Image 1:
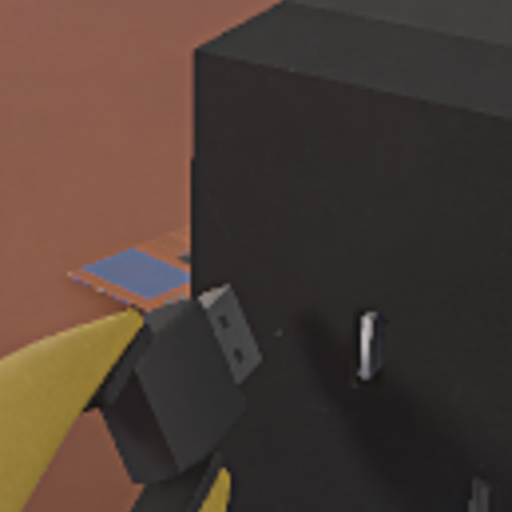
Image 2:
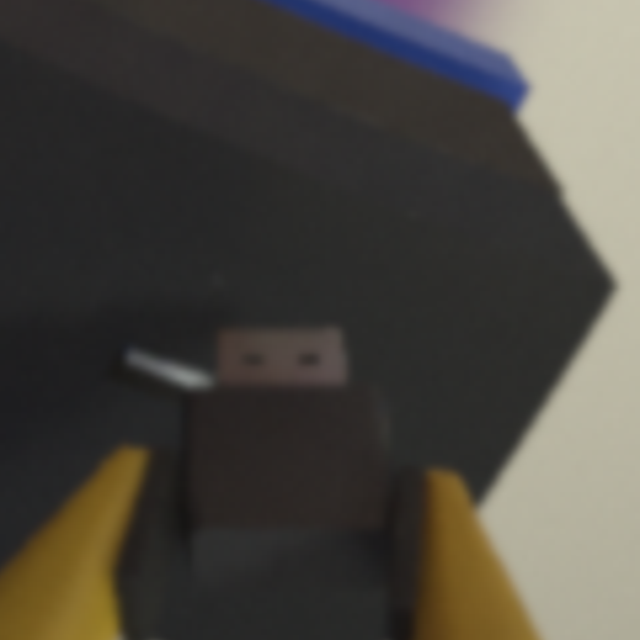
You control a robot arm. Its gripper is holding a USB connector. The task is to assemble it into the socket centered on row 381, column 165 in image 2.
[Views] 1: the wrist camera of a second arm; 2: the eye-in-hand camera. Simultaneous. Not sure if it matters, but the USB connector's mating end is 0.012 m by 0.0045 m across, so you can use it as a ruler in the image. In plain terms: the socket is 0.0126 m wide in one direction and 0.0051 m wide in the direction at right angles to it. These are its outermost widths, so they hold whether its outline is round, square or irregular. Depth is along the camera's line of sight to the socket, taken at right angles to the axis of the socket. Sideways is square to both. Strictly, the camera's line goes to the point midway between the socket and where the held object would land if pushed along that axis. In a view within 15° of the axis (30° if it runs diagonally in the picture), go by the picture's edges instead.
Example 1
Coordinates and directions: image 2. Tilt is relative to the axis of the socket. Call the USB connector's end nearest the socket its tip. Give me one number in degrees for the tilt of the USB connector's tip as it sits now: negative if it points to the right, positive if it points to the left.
-3°
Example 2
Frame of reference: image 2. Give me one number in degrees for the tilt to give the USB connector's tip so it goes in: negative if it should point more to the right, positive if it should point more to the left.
+3°
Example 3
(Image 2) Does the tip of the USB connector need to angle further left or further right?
Further left
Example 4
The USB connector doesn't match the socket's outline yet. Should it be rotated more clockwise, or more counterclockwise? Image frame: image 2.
It should be rotated more clockwise.
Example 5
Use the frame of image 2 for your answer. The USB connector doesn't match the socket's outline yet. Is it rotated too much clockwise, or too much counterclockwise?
It's rotated too much counterclockwise.
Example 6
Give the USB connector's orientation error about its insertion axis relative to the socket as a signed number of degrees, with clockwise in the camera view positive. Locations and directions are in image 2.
-27°
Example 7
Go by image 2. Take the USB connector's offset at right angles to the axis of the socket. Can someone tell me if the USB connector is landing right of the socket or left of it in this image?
It's landing right of it.
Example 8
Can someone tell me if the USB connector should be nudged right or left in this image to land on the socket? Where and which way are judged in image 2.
It should be nudged left.
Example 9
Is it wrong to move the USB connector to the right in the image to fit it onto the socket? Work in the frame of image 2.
Yes
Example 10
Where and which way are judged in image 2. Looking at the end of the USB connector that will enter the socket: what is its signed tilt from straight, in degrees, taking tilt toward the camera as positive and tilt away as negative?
6°
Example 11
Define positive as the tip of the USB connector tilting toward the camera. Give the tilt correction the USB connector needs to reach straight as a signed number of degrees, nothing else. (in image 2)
-6
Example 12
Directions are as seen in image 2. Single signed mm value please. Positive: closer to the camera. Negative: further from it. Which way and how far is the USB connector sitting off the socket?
11
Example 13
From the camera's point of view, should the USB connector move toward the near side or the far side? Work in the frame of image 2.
Toward the far side.
